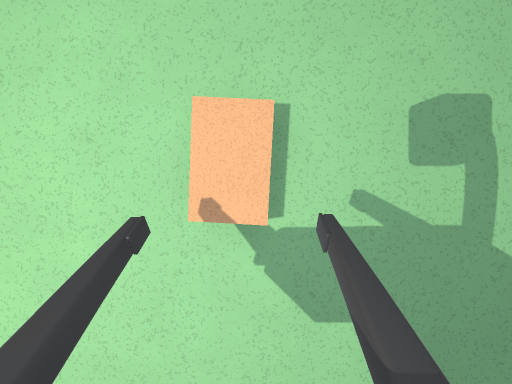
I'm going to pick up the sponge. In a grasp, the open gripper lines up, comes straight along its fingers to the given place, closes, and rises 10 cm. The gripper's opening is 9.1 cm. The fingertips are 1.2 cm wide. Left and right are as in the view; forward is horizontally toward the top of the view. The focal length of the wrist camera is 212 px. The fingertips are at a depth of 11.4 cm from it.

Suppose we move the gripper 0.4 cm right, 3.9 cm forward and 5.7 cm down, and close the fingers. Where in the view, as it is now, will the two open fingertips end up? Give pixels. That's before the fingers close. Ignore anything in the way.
(188, 161) and (303, 159)

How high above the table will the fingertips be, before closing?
1.3 cm

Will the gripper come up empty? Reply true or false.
false
